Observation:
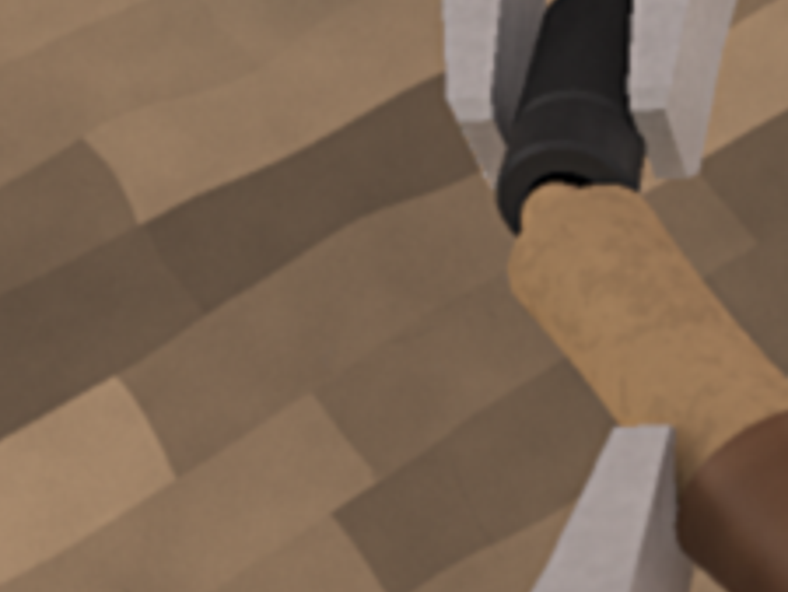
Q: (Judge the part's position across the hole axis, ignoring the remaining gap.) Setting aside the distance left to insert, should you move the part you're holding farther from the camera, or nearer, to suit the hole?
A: Farther
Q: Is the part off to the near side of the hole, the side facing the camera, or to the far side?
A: near
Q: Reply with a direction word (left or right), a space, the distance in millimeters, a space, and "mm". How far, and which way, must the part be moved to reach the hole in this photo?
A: right 0.9 mm
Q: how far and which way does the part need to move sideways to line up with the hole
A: 0.9 mm right
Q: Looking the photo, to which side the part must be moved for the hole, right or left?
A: Right
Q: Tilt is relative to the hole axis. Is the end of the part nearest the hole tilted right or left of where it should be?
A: left
